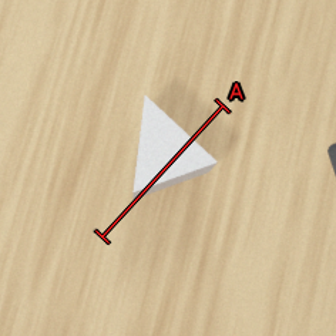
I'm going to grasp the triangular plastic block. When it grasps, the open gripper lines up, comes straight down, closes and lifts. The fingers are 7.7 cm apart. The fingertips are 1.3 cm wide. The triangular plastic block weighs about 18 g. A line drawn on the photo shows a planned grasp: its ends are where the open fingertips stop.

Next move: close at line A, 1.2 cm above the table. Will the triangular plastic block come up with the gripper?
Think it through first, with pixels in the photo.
Open fingertips: [102, 236] and [222, 106]
Way in: clear.
The fingers overlap it by 1.9 cm from their tips.
Width at the pads: 3.1 cm
Once gripped, the pads press on it head-on.
Weight: about 18 g
Center of mass: [163, 155], 0.7 cm horizontally from the middle of where it's gripped
The pads can hold that.
Answer: Yes.
